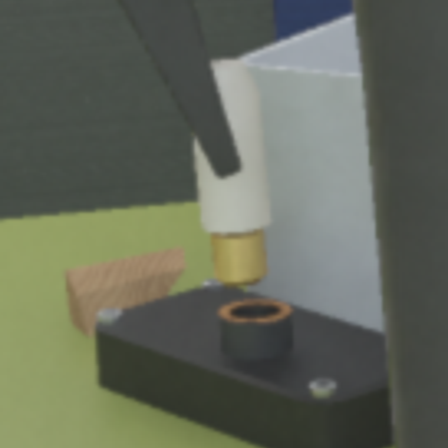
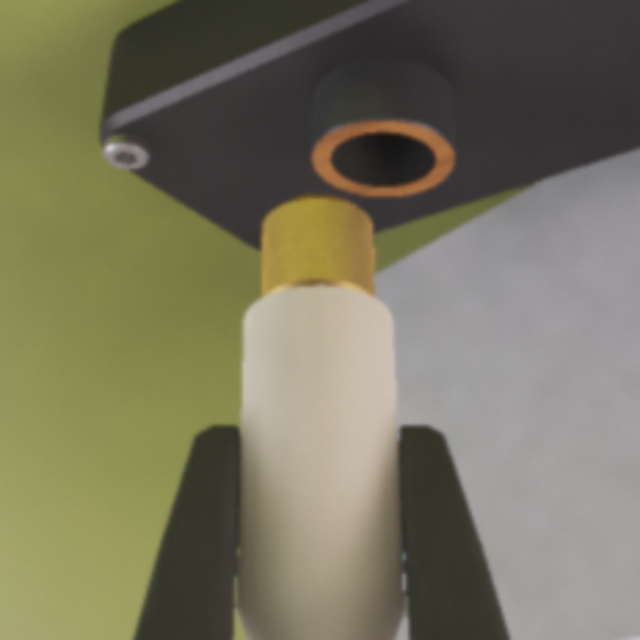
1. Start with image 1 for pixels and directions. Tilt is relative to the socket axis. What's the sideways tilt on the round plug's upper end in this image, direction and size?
Left, 3°

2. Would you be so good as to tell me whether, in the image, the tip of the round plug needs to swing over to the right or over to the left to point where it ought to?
It needs to swing 3° over to the left.

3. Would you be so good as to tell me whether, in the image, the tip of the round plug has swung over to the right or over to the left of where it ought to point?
It has swung 3° over to the right.

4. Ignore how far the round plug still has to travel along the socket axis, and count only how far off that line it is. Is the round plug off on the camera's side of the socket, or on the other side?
the camera's side

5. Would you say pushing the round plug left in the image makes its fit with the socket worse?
Yes

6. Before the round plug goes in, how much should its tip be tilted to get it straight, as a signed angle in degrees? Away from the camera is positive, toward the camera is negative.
+2°

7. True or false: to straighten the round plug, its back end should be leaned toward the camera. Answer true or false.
true

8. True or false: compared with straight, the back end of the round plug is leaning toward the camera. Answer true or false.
false
